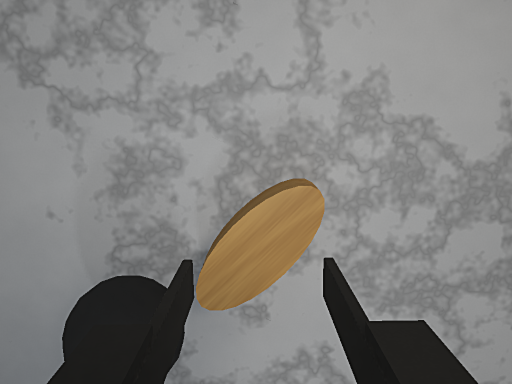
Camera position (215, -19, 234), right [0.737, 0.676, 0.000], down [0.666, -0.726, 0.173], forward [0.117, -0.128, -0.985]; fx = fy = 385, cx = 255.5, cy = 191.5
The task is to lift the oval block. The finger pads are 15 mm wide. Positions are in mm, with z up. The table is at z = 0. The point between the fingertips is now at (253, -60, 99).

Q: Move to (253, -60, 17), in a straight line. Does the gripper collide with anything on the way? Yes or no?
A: Yes

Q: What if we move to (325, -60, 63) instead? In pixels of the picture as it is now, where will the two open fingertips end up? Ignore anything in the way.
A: (316, 343) and (415, 342)

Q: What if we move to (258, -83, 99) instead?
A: (164, 327) and (290, 325)

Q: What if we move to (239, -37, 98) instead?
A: (205, 207) and (338, 205)

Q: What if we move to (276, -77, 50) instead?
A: (220, 293) and (315, 292)

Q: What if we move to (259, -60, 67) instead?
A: (214, 259) and (320, 258)

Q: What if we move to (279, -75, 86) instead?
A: (221, 330) and (336, 328)

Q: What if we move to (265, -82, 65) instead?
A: (194, 299) and (296, 297)
